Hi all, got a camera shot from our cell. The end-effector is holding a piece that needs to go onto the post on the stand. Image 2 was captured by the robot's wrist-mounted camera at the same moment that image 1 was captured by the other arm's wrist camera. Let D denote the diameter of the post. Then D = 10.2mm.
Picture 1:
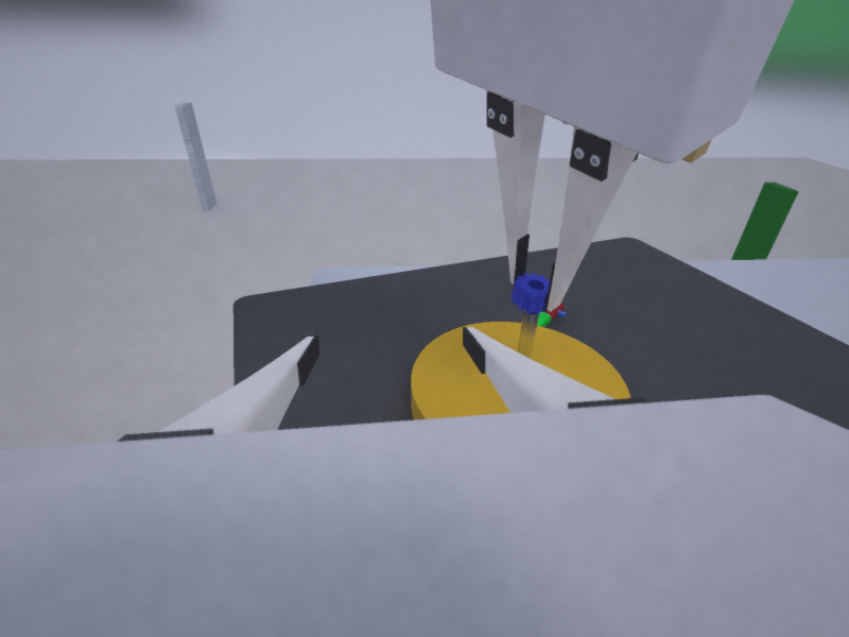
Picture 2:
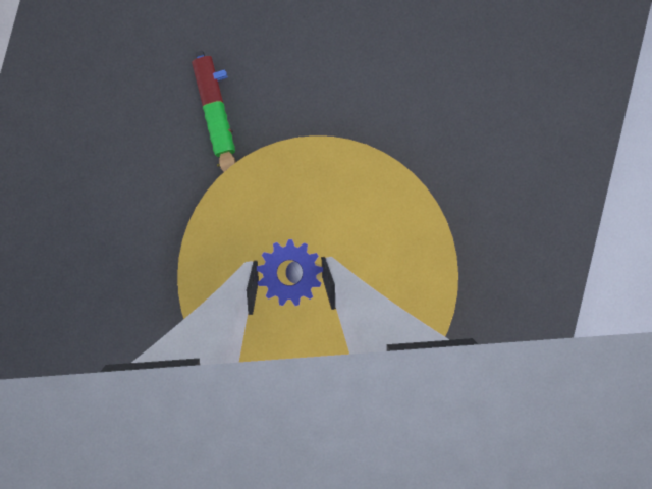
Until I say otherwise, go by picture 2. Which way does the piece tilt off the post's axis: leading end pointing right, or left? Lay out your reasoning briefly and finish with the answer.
Leading end at (289, 272)
10 mm back along its center line: (289, 272)
If it were straight, that would be at (285, 272)
The difference has a component of 4.3 px right
At about 2.49 px/mm, that's 4.3 / 2.49 = 1.7 mm
Its back end leans asin(1.7 / 10) = 10° that way, so its leading end points left
Answer: left
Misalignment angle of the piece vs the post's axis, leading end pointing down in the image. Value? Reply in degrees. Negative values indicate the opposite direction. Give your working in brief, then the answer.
Leading end at (289, 272)
10 mm back along its center line: (289, 272)
If it were straight, that would be at (285, 272)
The difference has a component of 0.0 px down in the image
At about 2.52 px/mm, that's 0.0 / 2.52 = 0.0 mm
Its back end leans asin(0.0 / 10) = 0° that way
Answer: 0
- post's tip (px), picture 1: (531, 310)
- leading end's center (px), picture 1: (530, 301)
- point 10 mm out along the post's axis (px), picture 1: (533, 297)
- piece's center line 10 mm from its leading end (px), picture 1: (534, 289)
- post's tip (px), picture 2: (297, 272)
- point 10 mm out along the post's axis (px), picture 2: (293, 272)
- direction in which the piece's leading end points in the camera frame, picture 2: [-0.07, 0.05, 1.00]
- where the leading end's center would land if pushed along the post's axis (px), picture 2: (292, 272)
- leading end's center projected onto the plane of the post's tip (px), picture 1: (529, 309)
